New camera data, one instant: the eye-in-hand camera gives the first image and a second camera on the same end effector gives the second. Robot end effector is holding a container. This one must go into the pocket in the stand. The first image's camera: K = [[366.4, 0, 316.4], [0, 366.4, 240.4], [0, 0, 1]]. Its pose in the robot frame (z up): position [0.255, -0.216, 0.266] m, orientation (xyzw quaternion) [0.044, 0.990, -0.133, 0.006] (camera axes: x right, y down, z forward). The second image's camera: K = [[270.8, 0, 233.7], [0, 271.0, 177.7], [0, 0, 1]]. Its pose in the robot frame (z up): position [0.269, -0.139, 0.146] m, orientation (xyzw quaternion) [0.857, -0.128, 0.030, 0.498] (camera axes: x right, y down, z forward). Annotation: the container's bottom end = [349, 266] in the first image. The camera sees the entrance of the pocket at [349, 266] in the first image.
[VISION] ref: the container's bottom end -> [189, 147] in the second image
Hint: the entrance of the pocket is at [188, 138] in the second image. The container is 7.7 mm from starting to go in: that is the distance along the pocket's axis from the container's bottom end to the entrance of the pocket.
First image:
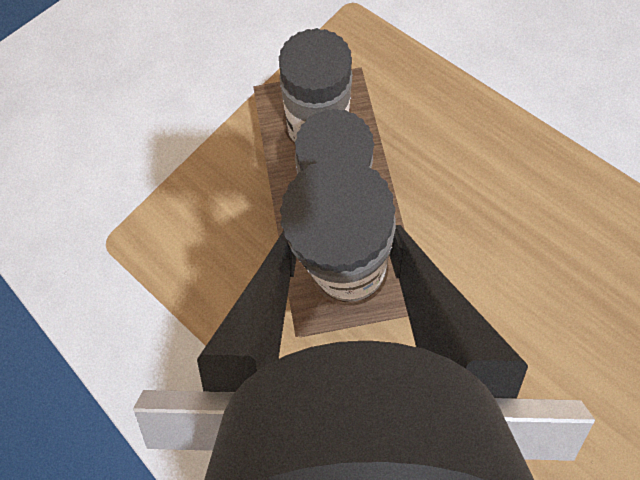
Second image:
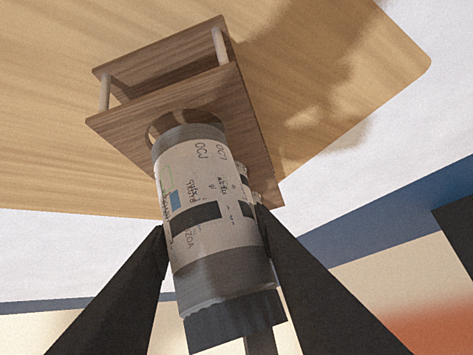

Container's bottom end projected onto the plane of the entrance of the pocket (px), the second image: [187, 136]

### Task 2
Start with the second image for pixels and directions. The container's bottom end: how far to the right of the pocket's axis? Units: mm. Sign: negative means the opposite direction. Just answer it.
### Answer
0
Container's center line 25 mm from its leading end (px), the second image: [199, 184]

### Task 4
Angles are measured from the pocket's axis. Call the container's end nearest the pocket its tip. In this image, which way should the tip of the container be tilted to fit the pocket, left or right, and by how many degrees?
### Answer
Right, 6 degrees
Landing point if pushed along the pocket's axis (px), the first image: [348, 268]

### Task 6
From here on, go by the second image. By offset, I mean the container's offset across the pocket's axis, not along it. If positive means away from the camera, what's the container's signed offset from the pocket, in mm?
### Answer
-2 mm

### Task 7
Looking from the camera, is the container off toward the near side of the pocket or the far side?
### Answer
Near side
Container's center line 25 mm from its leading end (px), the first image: [347, 256]
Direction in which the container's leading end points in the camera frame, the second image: [-0.29, -0.82, 0.49]
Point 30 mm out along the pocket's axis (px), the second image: [193, 182]
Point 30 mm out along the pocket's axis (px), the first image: [352, 255]
